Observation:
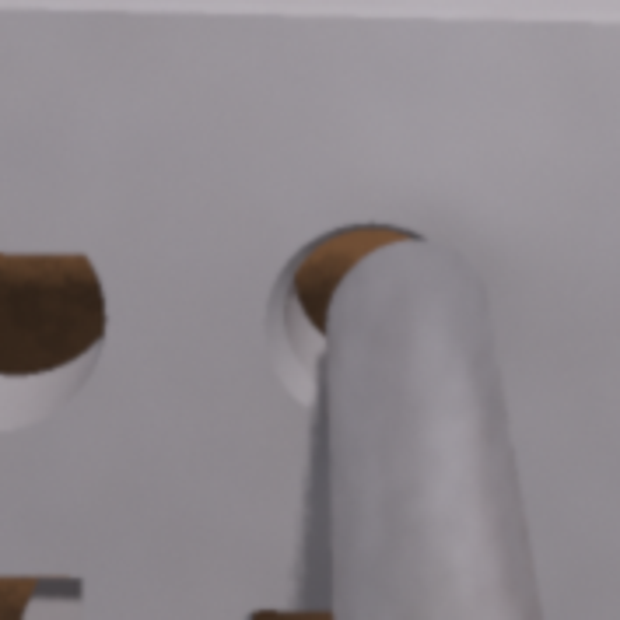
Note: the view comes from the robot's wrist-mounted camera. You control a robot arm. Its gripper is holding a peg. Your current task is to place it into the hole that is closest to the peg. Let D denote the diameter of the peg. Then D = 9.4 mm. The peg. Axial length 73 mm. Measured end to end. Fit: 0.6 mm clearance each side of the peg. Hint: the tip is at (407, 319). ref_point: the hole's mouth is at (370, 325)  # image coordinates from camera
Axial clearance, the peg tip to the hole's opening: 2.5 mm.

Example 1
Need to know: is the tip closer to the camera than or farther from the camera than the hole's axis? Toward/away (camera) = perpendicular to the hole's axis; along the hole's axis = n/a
Closer
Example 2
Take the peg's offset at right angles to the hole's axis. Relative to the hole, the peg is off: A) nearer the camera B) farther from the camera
A
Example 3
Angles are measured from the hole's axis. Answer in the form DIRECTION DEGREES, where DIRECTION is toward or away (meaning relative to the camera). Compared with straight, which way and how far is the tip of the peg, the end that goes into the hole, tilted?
away 2
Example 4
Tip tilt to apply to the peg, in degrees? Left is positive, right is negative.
-9°
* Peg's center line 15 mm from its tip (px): (428, 518)
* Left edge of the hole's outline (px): (282, 311)
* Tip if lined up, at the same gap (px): (364, 354)
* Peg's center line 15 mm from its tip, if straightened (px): (375, 525)
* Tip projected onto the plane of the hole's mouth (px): (412, 290)
